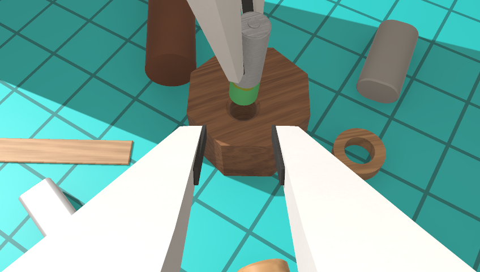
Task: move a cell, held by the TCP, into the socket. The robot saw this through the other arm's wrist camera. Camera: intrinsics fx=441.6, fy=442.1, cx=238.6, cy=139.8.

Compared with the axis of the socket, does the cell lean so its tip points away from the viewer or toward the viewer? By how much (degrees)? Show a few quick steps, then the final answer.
If it were straight, the cell would be seen about 36° from end-on
It's seen about 34° from end-on
Its top leans 36 - 34 = 2° toward the viewer, so its tip points away from the viewer
=> 2° away
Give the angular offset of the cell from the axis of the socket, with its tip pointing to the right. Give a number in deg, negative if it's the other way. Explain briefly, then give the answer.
Tip at x=243, y=93
50 mm back along its center line: x=253, y=24
If it were straight, that would be at x=242, y=19
The difference has a component of 11.7 px to the right
At about 2.51 px/mm, that's 11.7 / 2.51 = 4.7 mm
Its top leans asin(4.7 / 50) = 5° that way, so its tip points to the left
=> -5
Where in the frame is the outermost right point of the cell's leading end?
x=257, y=94
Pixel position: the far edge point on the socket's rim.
x=242, y=95
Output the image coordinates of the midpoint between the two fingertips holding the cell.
x=245, y=60
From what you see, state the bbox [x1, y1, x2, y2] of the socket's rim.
[229, 95, 257, 118]
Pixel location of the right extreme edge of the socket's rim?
x=257, y=106
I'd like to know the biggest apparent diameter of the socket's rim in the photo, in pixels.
28
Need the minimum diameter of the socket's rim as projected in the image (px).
23
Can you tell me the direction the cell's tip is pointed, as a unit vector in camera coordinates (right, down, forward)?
[-0.08, 0.46, 0.89]
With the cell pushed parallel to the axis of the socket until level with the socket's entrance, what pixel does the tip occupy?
x=243, y=106
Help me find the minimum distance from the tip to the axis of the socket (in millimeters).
0.2
